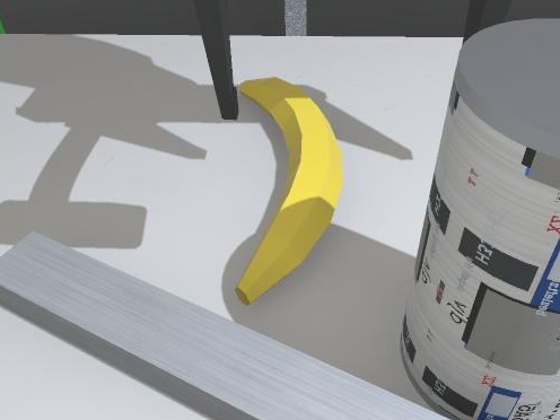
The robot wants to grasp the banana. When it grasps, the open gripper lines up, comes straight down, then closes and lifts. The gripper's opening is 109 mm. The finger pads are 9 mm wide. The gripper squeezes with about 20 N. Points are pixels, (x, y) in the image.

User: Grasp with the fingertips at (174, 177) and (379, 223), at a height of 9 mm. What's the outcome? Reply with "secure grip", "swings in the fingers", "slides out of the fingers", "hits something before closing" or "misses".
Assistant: secure grip
